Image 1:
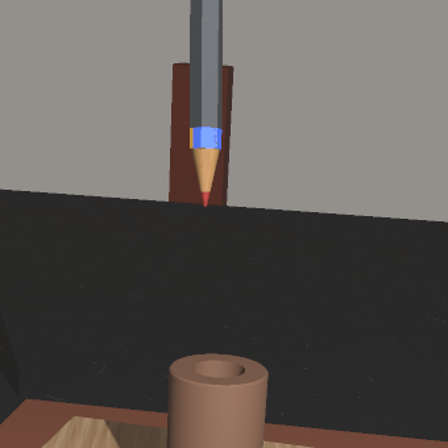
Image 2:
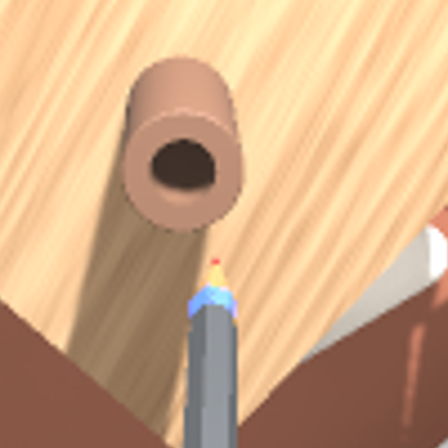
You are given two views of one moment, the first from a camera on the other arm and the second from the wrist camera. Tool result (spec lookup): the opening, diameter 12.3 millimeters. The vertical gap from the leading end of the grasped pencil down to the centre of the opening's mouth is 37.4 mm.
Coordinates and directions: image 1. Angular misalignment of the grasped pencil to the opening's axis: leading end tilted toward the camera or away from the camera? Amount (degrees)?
Toward, 11°
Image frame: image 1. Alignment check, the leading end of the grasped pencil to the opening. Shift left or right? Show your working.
Leading end at [205, 206], opening at [218, 368]
Gap along the axis ≈ 37.4 mm
Pushed straight in, it lands at [198, 369]
Its miss has a component of 20.5 px left
Scale that way ≈ 4.33 px/mm
Offset = 20.5 / 4.33 = 4.7 mm
=> Right
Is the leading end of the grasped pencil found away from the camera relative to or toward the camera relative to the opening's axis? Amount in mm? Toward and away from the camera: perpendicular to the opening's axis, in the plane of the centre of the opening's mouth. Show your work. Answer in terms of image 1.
Image 1: leading end at [205, 206], opening at [218, 368]
Image 2: leading end at [215, 259], opening at [182, 171]
Let g be the gap along the axis, d the offset away from image 1's camera, and s the offset to the right in image 1
s ≈ -4.7 mm
In image 1 it looks 35.1 mm out along the axis: 0.95 g + 0.32 d = 35.1
In image 2 it looks 13.6 mm out along the axis: 0.32 g + 0.8 d - 0.51 s = 13.6
Solving: g = 37.2 mm, d = -0.9 mm
=> Toward, 0.9 mm
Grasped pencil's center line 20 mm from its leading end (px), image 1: [205, 110]
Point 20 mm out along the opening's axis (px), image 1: [223, 284]
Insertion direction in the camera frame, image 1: [-0.06, 0.93, 0.36]
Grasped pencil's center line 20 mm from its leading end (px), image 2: [213, 338]
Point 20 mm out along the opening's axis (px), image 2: [184, 210]
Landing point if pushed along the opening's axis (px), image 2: [207, 180]
